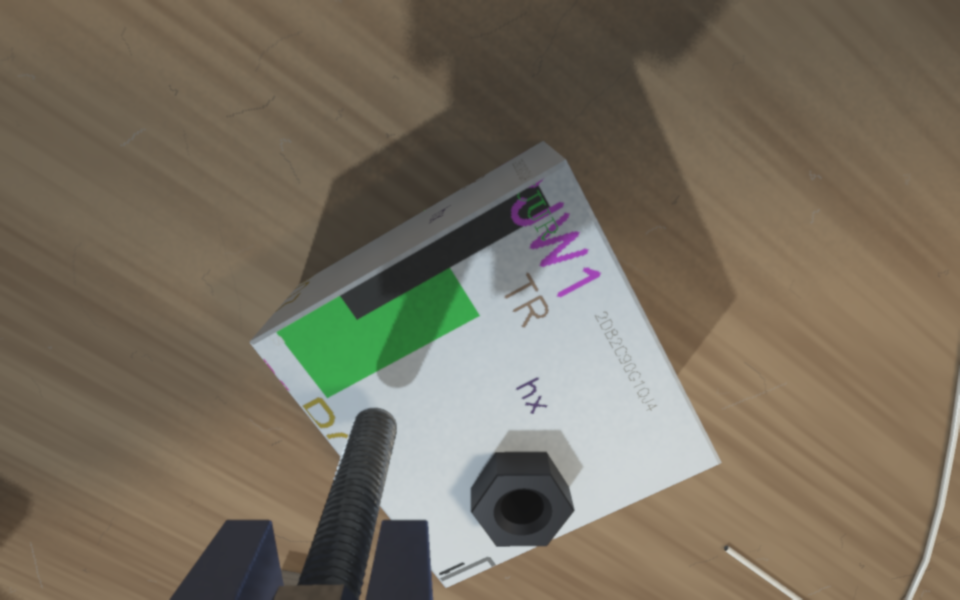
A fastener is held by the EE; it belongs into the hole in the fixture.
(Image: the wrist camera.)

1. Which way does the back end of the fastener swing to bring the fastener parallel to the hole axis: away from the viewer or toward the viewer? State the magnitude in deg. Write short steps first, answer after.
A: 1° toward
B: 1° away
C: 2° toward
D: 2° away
Tip at (375, 424)
30 mm back along its center line: (346, 527)
If it were straight, that would be at (348, 522)
The difference has a component of 5.4 px away from the viewer
At about 4.59 px/mm, that's 5.4 / 4.59 = 1.2 mm
Its back end leans asin(1.2 / 30) = 2° that way, so its tip points toward the viewer
Final answer: C
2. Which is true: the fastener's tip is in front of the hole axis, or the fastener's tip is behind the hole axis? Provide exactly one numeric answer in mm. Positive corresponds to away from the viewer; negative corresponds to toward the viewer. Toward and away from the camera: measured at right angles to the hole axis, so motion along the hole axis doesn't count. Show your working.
Tip at (375, 424), hole at (522, 512)
Gap along the axis ≈ 1.7 mm
Pushed straight in, it lands at (376, 420)
Its miss has a component of 85.2 px toward the viewer
Scale that way ≈ 3.57 px/mm
Offset = 85.2 / 3.57 = 23.9 mm
Final answer: -23.9
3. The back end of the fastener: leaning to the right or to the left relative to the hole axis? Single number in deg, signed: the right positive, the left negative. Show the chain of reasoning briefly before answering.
Tip at (375, 424)
30 mm back along its center line: (346, 527)
If it were straight, that would be at (348, 522)
The difference has a component of 1.7 px to the left
At about 5.81 px/mm, that's 1.7 / 5.81 = 0.3 mm
Its back end leans asin(0.3 / 30) = 1° that way, so its tip points to the right
Final answer: -1
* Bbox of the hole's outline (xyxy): [501, 494, 544, 529]
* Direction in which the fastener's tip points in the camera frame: [0.00, -0.39, 0.92]
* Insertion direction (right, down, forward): [-0.01, -0.35, 0.93]
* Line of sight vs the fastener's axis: 37°
